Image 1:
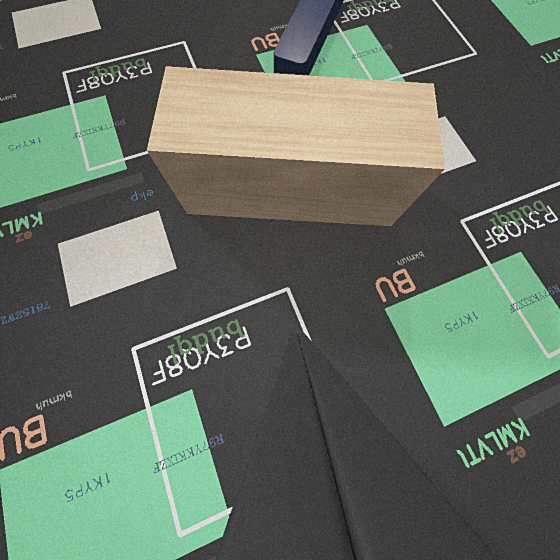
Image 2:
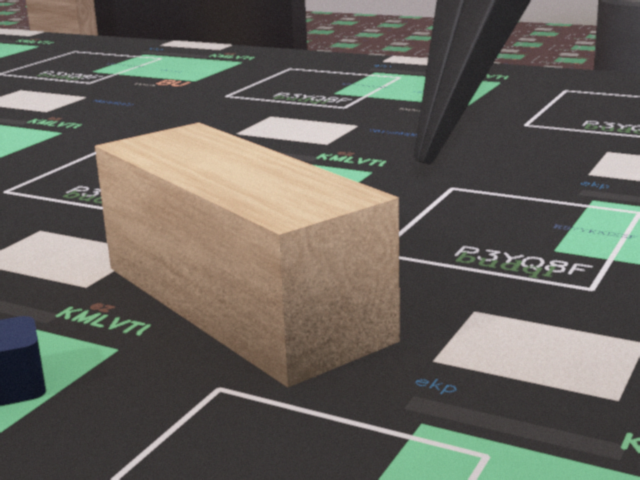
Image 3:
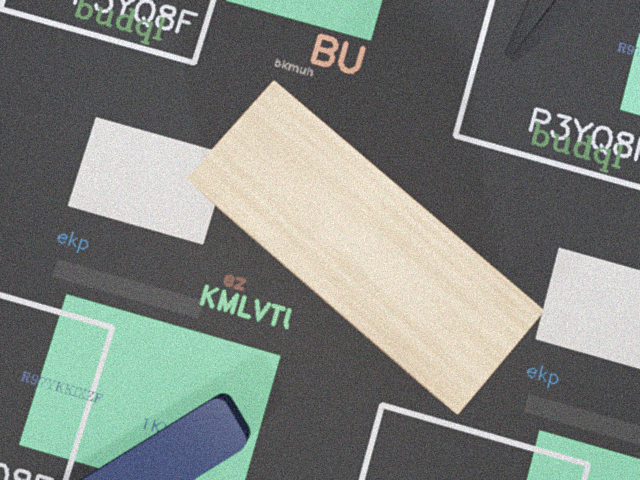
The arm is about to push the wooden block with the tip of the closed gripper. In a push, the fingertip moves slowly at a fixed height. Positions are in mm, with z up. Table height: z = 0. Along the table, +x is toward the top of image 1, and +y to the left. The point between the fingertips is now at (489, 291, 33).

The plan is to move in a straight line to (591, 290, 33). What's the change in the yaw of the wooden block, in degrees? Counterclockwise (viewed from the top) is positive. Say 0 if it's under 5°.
0

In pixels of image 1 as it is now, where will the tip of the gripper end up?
(295, 142)

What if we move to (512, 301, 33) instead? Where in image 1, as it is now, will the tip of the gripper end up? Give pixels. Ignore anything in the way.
(275, 285)
